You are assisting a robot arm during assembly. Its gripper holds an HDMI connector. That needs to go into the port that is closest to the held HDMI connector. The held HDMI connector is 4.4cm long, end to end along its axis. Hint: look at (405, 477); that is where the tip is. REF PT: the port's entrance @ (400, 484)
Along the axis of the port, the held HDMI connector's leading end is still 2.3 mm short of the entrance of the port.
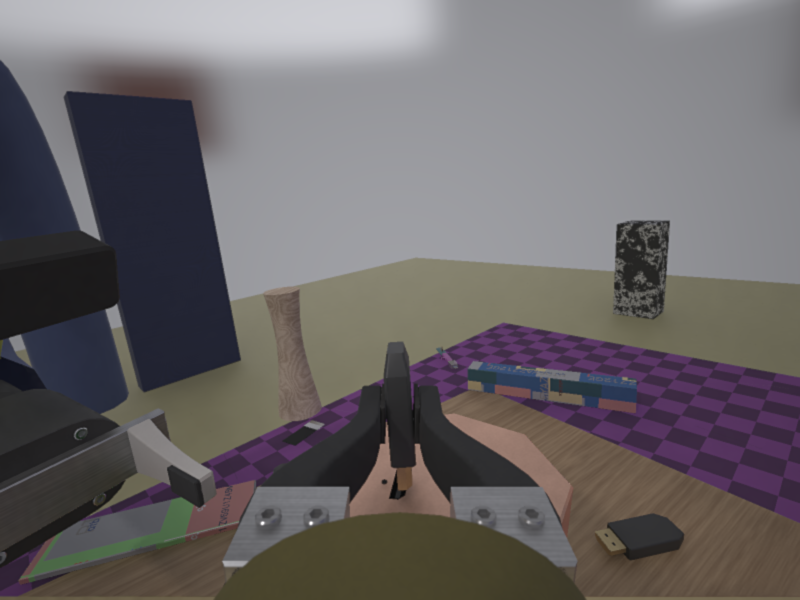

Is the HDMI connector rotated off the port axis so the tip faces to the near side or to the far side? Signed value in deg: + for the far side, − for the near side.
-5
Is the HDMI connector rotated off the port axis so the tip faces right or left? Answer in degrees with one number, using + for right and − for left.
4
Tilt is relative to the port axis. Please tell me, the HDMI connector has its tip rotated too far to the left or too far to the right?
Too far to the right.
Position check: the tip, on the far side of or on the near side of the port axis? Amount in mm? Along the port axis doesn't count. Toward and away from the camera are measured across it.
Far side, 0.3 mm
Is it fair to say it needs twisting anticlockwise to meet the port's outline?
No
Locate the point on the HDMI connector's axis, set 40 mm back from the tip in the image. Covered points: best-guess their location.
(396, 359)
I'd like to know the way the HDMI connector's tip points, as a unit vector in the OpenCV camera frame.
[0.07, 0.98, 0.17]
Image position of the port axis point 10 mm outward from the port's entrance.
(400, 457)
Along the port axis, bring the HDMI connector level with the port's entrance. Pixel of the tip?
(405, 483)
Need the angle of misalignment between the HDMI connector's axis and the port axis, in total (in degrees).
7°
